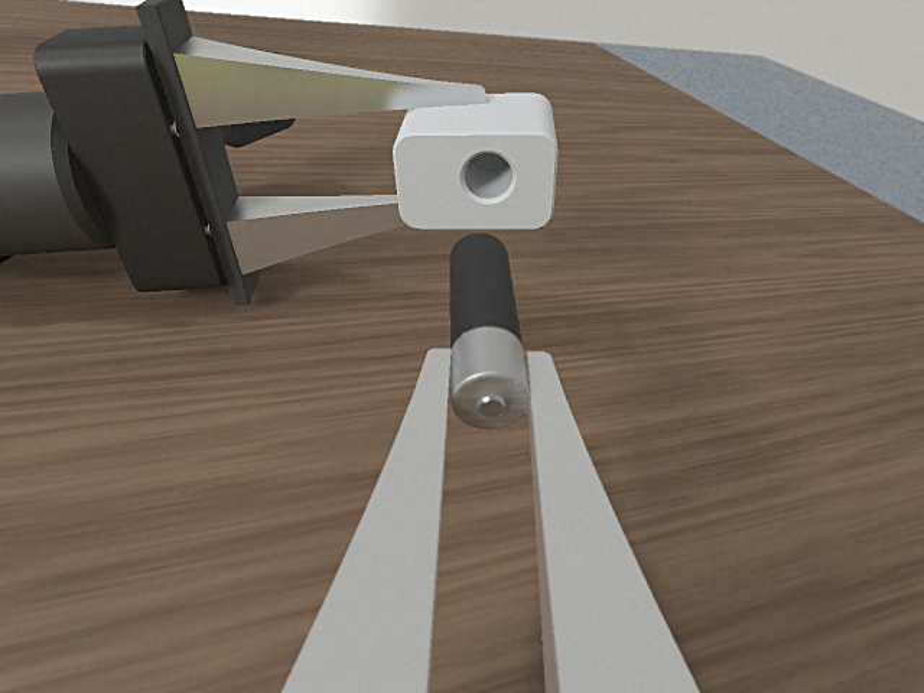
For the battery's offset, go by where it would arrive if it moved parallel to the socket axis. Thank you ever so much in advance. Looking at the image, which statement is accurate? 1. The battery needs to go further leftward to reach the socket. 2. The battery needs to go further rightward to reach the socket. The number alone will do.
2
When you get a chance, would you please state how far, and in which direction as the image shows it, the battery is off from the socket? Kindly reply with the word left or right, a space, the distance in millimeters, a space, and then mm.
left 0.9 mm
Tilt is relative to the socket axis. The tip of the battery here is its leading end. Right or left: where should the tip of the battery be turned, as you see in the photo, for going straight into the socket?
right
